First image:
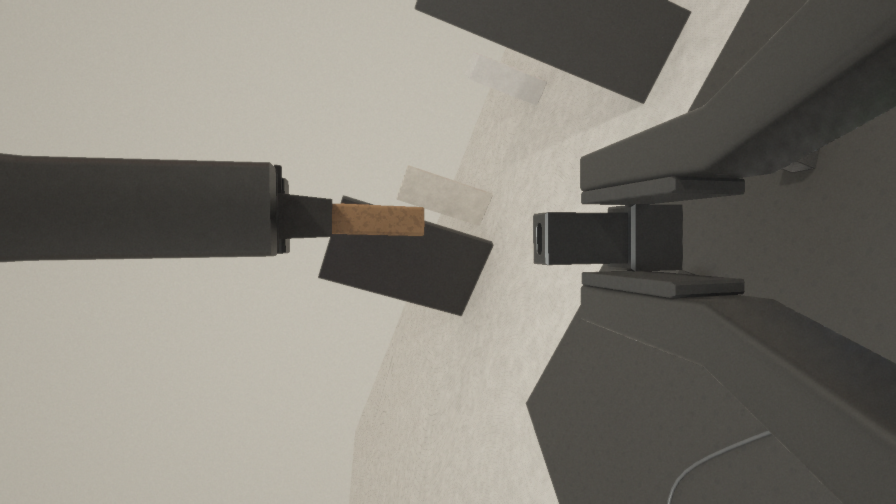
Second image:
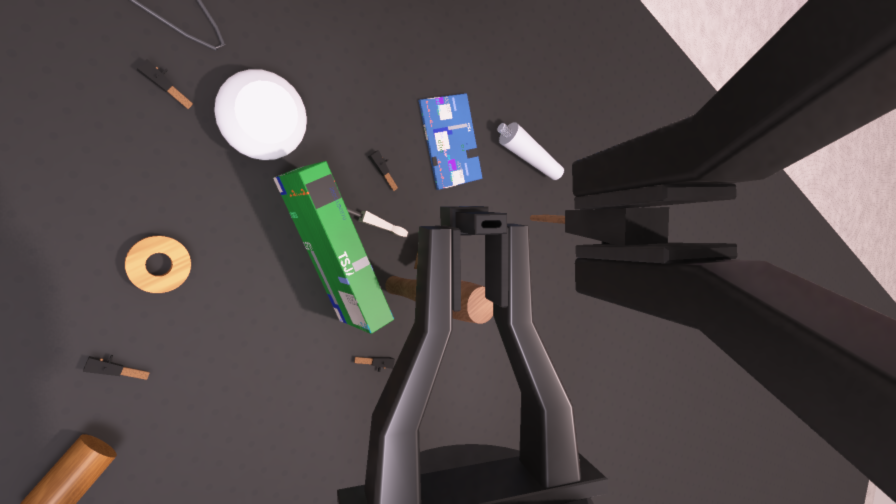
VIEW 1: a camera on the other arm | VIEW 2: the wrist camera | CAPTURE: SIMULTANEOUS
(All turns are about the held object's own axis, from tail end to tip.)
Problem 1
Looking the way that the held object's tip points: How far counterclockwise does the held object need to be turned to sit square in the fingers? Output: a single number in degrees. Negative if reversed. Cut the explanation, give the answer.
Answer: -0.1
